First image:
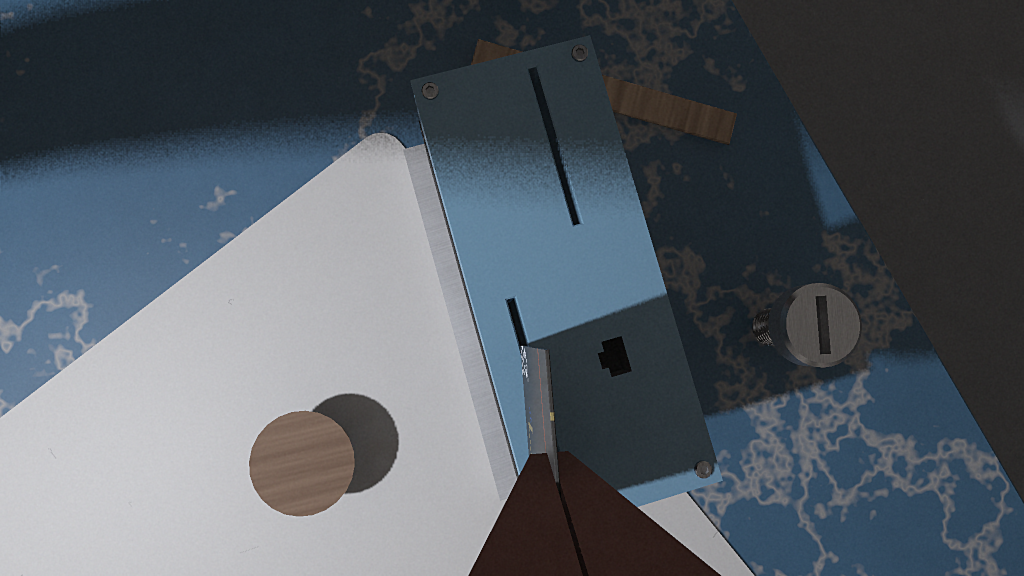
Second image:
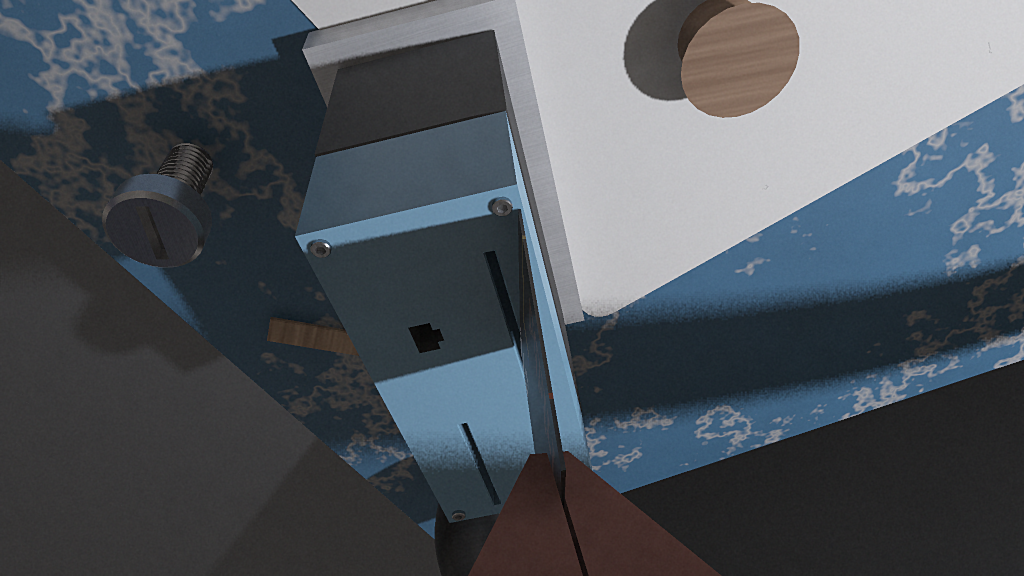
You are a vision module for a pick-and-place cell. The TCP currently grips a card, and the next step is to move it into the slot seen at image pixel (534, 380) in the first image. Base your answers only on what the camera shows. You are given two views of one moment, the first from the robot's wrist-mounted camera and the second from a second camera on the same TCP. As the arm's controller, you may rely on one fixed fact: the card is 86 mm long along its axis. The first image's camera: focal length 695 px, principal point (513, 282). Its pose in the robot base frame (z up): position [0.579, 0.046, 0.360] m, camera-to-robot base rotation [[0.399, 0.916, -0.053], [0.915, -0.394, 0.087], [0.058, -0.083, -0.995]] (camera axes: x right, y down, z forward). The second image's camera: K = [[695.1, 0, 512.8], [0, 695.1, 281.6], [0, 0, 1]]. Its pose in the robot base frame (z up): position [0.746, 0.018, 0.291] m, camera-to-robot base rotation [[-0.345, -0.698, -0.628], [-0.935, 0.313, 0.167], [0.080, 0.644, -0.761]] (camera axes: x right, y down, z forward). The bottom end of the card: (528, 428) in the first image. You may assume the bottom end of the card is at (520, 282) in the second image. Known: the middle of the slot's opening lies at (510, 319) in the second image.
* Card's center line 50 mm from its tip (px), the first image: (541, 453)
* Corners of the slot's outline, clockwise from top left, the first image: (506, 299), (515, 297), (562, 462), (553, 465)
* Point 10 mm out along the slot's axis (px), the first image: (536, 382)
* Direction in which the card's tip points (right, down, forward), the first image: [-0.05, 0.08, 1.00]
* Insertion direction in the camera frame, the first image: [-0.06, 0.08, 0.99]
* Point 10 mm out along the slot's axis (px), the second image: (513, 341)
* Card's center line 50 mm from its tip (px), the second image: (539, 411)
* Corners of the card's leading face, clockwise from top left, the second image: (517, 212), (520, 212), (522, 342), (520, 342)
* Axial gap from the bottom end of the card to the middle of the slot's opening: 0.2 mm
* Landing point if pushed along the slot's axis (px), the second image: (520, 282)
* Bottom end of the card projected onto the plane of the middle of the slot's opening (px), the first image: (527, 428)
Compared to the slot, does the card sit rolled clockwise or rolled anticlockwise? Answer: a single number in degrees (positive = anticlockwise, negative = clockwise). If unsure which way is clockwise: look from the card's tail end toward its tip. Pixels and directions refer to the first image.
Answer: -11
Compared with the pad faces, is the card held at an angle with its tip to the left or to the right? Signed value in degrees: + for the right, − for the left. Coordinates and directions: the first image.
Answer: 0
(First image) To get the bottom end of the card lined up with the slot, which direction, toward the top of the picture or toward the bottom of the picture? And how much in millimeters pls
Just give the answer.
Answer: Up, 15.5 mm
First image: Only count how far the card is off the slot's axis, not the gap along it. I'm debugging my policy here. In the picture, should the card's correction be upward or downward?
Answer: Upward
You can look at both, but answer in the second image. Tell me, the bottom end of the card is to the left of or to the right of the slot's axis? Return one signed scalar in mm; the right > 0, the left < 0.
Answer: 4.4
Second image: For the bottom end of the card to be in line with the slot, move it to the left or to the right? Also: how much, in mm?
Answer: Left, 4.4 mm
